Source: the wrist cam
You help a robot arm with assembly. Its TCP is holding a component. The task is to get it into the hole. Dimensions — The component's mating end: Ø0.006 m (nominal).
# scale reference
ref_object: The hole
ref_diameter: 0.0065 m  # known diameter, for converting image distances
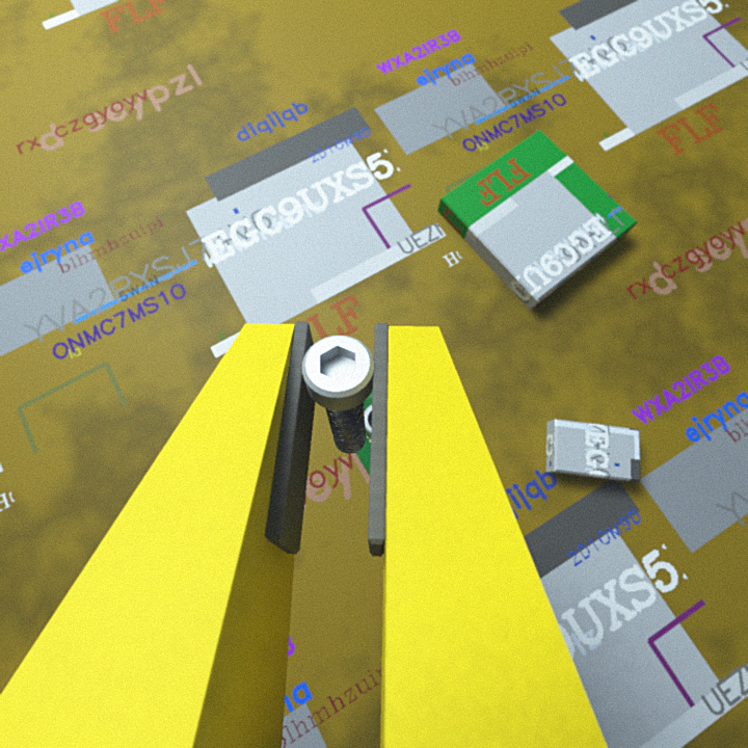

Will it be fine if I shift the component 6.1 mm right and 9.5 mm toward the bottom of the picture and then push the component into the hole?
No. That move goes the wrong way. Tilt the component's tail end 15 deg toward the bottom of the picture, pivoting on its tip. Shift the component 6.1 mm right and 9.5 mm toward the top of the picture. Then guide it straight in.
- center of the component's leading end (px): (350, 439)
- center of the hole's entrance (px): (379, 419)
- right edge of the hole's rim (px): (390, 419)
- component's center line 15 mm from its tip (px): (344, 404)
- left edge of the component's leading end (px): (334, 439)
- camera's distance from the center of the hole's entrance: 12.0 cm
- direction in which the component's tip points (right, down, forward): [0.01, 0.49, 0.87]
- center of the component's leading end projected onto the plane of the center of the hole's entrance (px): (356, 453)
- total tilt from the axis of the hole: 15 deg
